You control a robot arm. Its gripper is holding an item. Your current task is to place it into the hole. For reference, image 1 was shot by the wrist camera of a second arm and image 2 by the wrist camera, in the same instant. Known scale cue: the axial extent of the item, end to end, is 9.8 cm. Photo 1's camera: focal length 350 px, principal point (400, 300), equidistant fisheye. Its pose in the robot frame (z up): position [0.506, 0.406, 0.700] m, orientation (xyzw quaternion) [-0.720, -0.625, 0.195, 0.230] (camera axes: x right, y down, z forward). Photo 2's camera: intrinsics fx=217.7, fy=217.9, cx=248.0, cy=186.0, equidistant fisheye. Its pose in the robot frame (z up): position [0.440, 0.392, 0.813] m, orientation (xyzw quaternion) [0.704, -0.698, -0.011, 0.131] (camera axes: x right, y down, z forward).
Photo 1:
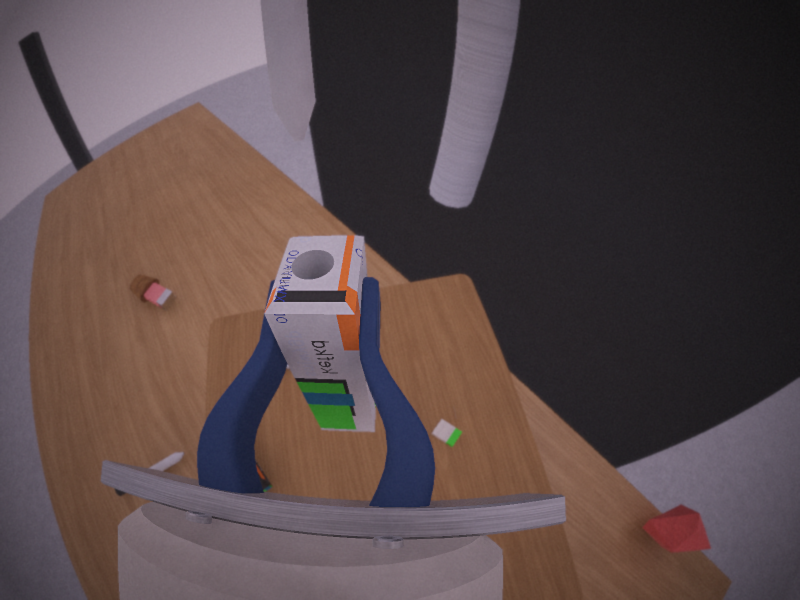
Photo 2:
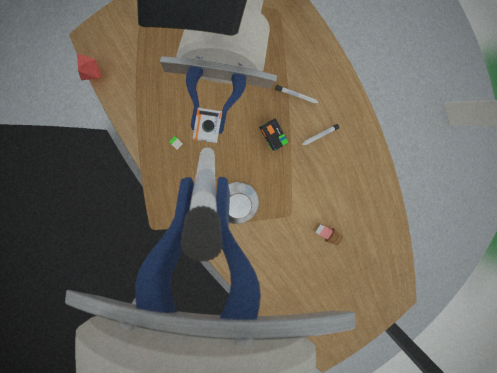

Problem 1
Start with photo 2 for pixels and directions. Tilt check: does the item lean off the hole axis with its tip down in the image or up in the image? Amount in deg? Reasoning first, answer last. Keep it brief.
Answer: Tip at (207, 151)
50 mm back along its center line: (205, 179)
If it were straight, that would be at (204, 168)
The difference has a component of 11.2 px down in the image
At about 2.09 px/mm, that's 11.2 / 2.09 = 5.4 mm
Its back end leans asin(5.4 / 50) = 6° that way, so its tip points up in the image
=> 6° up
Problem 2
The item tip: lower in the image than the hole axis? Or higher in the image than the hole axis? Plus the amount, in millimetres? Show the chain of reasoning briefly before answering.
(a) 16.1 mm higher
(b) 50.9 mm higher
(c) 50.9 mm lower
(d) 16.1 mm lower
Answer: Tip at (207, 151), hole at (208, 126)
Gap along the axis ≈ 23.7 mm
Pushed straight in, it lands at (208, 146)
Its miss has a component of 20.4 px down in the image
Scale that way ≈ 1.27 px/mm
Offset = 20.4 / 1.27 = 16.1 mm
=> d
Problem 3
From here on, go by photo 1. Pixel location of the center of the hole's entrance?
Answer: (312, 264)
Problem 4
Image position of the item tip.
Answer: (299, 139)
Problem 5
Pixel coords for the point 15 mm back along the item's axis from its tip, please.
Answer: (290, 75)
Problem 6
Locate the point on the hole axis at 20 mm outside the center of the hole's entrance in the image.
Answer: (296, 187)
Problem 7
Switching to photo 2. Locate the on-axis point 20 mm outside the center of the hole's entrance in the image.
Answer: (207, 127)
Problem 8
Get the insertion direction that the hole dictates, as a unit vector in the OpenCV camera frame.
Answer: [-0.16, -0.31, 0.94]
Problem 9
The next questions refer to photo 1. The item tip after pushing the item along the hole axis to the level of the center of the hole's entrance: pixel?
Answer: (313, 223)
